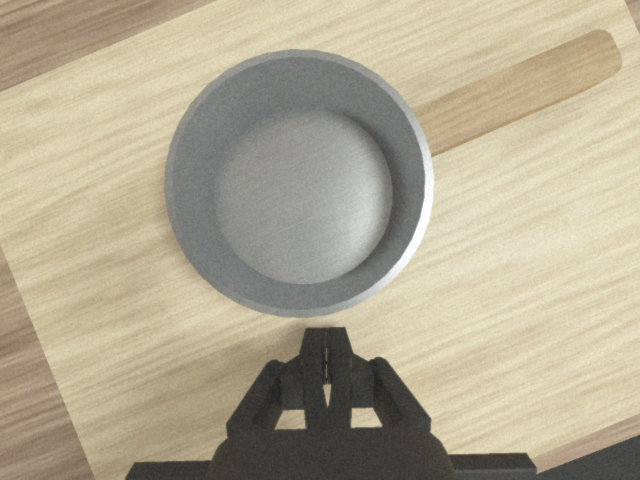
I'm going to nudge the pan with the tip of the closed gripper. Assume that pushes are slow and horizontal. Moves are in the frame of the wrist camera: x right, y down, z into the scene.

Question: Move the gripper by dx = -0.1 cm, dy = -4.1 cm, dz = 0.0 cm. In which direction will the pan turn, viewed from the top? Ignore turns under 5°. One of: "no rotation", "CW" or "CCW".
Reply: no rotation
